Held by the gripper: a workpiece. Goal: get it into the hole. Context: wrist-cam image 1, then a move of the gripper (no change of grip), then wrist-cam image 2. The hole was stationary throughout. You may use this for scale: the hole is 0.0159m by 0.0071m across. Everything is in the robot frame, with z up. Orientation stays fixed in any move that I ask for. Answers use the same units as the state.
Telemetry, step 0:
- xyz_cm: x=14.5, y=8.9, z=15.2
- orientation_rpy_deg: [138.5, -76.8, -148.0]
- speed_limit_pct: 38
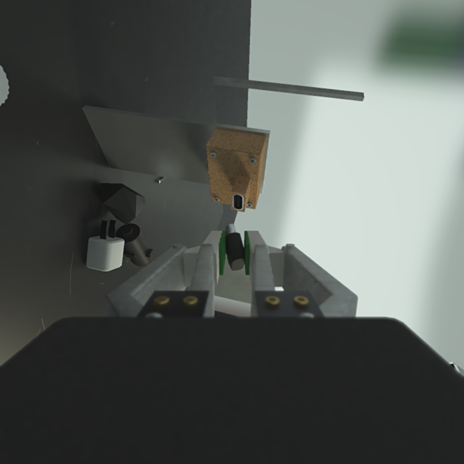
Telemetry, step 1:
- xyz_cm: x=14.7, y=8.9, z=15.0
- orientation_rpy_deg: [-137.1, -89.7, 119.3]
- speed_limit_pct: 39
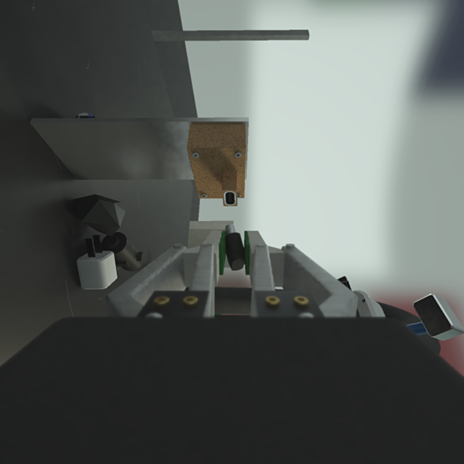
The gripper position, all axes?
x=14.7, y=8.9, z=15.0
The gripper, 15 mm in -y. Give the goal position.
x=14.7, y=7.4, z=15.0
